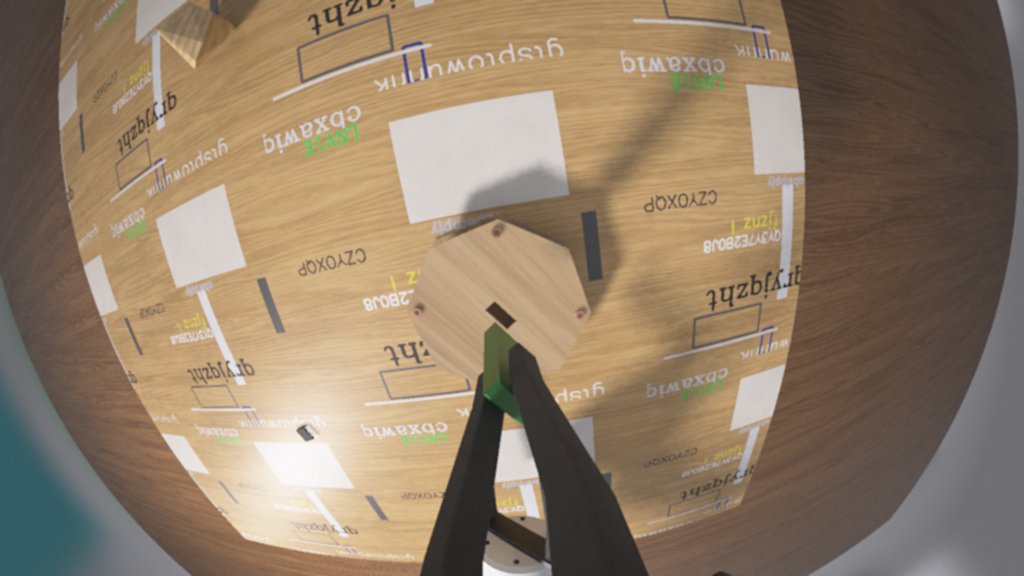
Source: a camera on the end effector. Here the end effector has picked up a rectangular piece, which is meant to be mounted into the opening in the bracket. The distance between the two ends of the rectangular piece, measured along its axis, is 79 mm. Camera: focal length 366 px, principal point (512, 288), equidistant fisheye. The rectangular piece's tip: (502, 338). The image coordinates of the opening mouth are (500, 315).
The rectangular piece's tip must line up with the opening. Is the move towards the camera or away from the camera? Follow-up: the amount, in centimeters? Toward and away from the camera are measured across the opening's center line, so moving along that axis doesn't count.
0.09 cm away
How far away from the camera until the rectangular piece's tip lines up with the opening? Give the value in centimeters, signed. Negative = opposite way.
+0.09
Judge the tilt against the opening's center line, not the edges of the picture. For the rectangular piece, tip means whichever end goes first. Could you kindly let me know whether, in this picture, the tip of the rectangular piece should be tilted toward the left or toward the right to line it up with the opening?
The tip should be tilted toward the right.
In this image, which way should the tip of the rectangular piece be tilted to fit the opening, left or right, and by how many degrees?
Right, 2.2 degrees
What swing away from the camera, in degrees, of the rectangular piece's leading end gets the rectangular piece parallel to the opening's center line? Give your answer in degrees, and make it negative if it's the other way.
-10.4
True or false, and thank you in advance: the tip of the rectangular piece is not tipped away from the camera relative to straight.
False
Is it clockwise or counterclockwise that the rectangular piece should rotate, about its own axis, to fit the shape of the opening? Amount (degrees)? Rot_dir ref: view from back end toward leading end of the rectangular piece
0.0°
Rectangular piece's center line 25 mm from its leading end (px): (504, 353)
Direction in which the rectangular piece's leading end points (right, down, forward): [-0.07, -0.18, 0.98]
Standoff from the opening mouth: 3.25 cm
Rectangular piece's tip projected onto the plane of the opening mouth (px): (502, 314)
